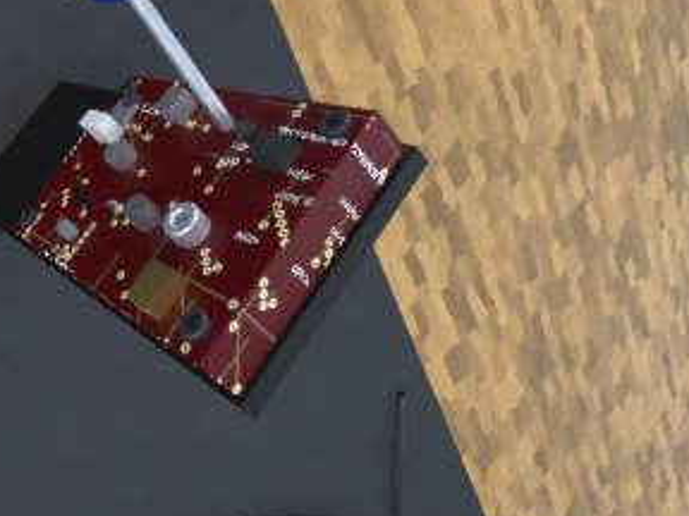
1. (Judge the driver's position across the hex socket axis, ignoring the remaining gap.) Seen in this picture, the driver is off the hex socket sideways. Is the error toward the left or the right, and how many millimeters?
Toward the right, 21.0 mm
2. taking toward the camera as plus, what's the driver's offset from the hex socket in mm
-11.7 mm
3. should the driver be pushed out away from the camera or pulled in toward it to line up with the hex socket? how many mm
pulled in toward the camera, 11.7 mm
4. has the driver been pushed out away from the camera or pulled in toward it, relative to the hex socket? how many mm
pushed out away from the camera, 11.7 mm
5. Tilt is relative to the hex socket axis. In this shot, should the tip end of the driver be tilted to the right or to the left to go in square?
It should be tilted to the right.
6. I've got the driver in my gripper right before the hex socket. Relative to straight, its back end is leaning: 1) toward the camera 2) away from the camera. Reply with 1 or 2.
2
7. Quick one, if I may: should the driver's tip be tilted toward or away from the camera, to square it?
Away
